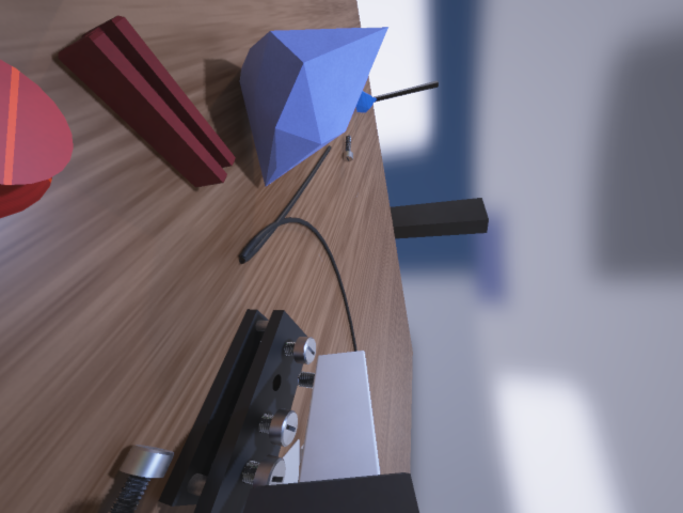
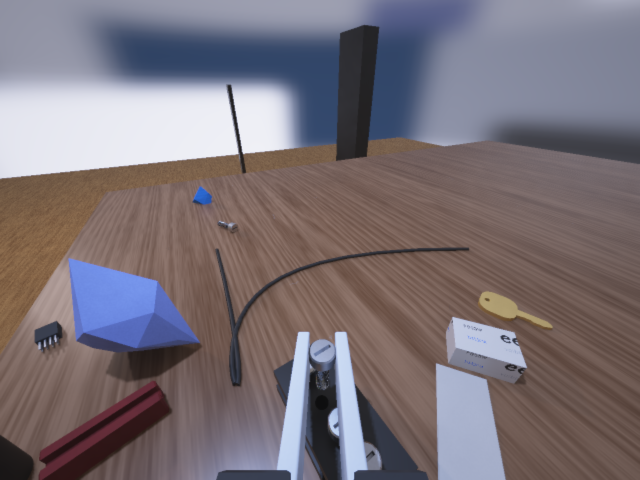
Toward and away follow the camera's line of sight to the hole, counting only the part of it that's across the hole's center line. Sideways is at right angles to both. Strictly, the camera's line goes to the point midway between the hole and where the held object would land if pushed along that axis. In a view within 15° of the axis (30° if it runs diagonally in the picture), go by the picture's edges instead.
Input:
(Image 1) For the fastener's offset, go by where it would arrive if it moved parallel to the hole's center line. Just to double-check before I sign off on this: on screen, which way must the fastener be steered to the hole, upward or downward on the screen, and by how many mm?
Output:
Downward, 2.6 mm
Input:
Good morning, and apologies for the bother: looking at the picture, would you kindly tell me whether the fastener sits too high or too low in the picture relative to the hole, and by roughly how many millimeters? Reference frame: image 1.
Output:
Too high, by 2.6 mm
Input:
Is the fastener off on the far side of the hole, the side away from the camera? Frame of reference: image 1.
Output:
Yes
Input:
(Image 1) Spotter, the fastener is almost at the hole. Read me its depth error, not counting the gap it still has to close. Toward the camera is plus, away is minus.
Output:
-3.0 mm
